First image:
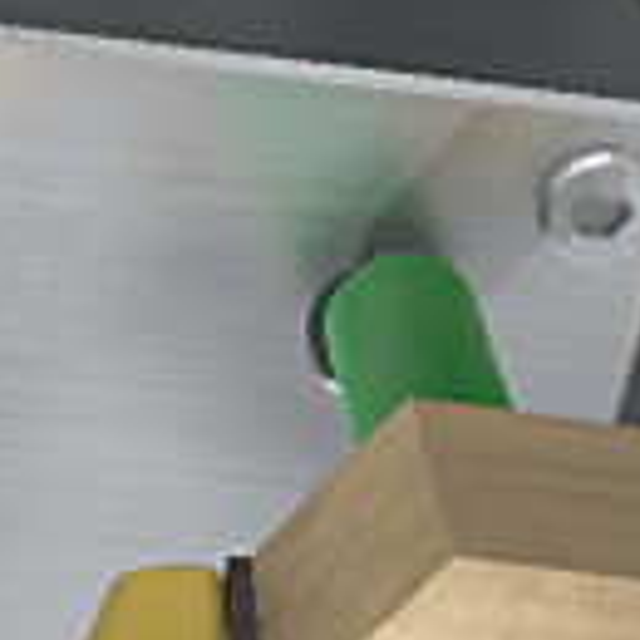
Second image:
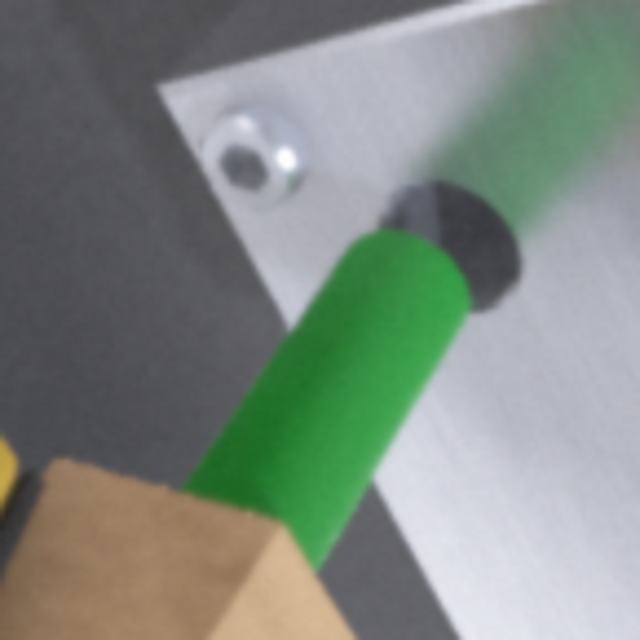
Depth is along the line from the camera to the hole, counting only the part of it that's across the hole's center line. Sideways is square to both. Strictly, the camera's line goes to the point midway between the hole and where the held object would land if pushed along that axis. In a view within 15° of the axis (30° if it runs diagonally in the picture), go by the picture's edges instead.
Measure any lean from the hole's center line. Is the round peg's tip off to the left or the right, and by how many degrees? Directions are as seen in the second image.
The left, 3°
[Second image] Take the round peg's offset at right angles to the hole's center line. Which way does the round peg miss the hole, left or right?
left
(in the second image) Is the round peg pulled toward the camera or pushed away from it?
pushed
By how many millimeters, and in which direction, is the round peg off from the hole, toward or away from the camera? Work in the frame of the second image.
2 mm away from the camera
